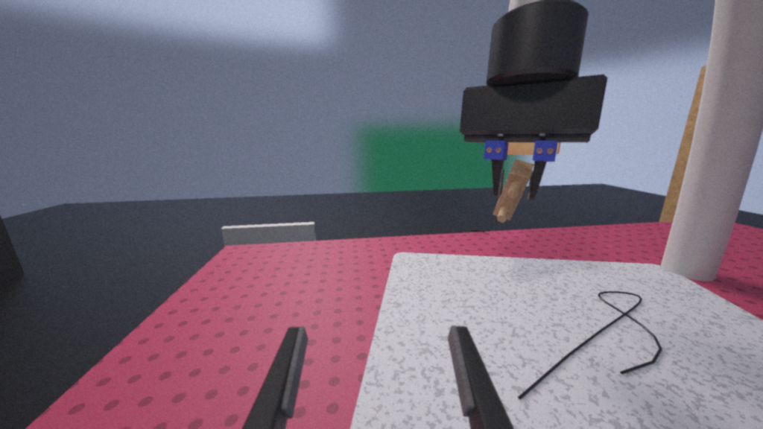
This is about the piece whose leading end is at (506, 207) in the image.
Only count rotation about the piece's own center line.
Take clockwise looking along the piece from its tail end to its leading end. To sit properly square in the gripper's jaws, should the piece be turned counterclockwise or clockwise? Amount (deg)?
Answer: Clockwise, 16 deg
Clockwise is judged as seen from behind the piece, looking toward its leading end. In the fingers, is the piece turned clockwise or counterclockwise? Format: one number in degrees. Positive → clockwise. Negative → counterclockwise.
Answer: -16
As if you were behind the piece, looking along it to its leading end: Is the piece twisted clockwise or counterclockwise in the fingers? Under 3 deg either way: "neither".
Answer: Counterclockwise
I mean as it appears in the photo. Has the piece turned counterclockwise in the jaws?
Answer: No
